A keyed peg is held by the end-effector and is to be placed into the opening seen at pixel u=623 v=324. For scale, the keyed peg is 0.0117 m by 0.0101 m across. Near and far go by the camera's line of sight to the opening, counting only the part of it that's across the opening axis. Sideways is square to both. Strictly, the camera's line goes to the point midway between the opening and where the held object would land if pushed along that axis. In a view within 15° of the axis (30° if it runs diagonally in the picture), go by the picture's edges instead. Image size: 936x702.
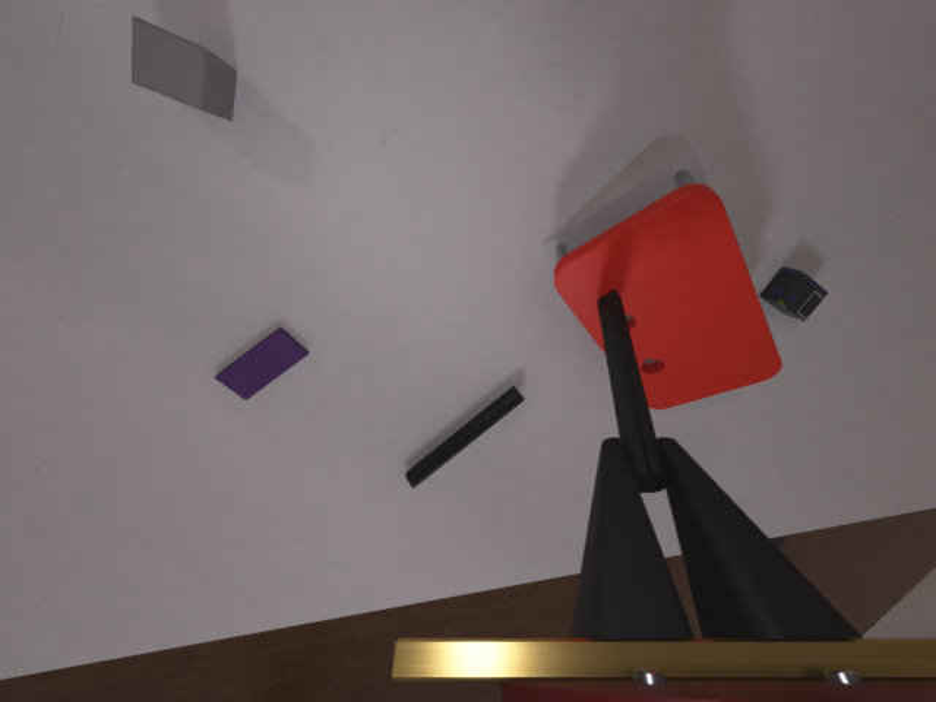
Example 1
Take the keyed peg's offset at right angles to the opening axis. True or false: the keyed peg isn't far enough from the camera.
True
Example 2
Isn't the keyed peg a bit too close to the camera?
Yes
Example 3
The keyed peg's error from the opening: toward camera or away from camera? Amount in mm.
Toward camera, 16 mm.
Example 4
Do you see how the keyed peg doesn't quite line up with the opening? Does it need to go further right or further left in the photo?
It needs to go further right.
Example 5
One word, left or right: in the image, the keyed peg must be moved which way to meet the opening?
right
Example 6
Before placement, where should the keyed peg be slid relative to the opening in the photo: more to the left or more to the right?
It should be slid more to the right.
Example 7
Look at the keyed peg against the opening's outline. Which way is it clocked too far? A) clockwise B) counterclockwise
A
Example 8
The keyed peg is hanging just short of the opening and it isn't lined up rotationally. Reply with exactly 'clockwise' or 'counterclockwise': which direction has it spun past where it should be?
clockwise
